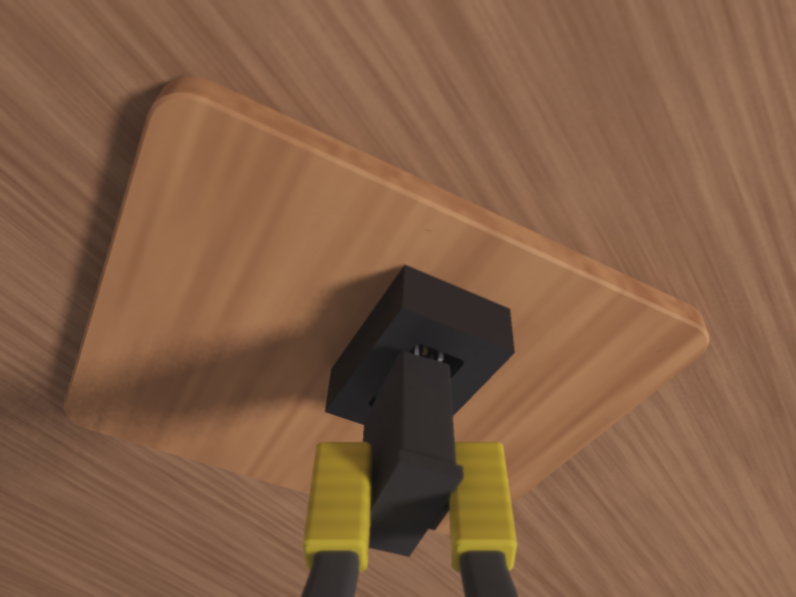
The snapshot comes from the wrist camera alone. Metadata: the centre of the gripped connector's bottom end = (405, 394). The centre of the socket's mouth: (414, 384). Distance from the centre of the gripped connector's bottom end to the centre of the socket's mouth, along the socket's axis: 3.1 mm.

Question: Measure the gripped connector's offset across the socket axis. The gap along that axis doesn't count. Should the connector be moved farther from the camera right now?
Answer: Yes
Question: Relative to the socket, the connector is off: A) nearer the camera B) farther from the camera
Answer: A
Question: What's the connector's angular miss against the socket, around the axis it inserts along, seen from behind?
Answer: 6.6 degrees counterclockwise
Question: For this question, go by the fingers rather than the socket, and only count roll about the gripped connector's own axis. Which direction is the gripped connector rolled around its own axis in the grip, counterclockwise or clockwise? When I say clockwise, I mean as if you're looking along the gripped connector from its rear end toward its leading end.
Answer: Clockwise
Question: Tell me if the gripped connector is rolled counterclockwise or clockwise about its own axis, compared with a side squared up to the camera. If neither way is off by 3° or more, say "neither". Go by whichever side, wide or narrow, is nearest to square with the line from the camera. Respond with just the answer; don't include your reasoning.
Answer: Clockwise
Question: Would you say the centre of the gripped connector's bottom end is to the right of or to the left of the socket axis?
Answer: Left
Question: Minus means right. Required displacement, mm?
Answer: -1.5 mm
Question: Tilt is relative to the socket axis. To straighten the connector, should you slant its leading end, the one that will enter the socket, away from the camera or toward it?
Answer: toward
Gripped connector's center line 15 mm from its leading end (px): (404, 468)
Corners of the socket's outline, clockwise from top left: (417, 342), (466, 361), (412, 421), (366, 405)
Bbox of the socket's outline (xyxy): [366, 342, 466, 421]
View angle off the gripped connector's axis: 45.4°
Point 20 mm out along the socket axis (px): (410, 491)
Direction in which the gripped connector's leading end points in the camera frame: [0.00, -0.61, 0.80]
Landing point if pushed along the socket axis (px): (406, 380)
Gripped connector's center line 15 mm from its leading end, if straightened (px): (401, 475)
